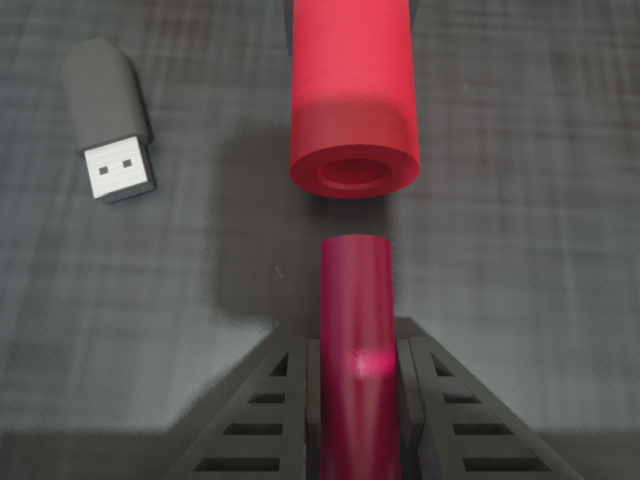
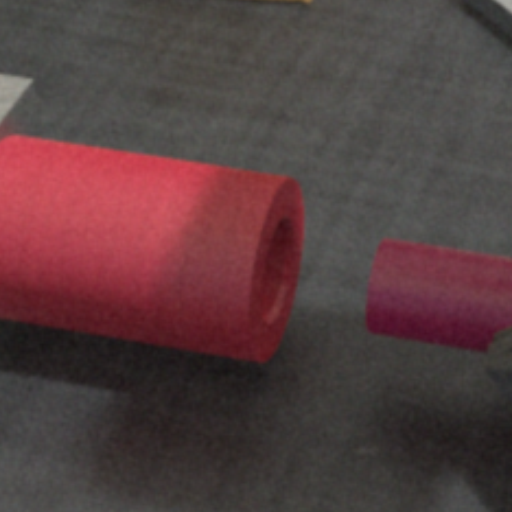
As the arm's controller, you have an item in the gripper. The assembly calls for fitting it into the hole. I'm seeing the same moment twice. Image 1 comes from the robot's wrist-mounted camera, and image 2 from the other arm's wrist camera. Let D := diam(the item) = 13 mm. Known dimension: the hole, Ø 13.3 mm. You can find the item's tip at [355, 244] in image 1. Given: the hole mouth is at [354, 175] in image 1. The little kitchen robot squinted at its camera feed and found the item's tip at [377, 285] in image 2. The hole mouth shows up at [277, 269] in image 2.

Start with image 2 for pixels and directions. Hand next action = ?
It's lined up and straight, so slide it straight in.
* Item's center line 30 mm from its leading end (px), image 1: [358, 417]
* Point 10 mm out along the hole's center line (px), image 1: [355, 223]
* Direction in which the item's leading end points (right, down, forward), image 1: [0.01, -0.96, 0.28]
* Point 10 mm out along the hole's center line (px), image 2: [349, 281]
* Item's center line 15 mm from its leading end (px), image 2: [486, 303]
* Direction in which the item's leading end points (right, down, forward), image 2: [-0.98, -0.15, 0.15]
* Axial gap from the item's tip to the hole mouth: 1.40 cm
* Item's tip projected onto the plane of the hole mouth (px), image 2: [277, 269]
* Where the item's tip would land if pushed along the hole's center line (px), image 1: [354, 175]
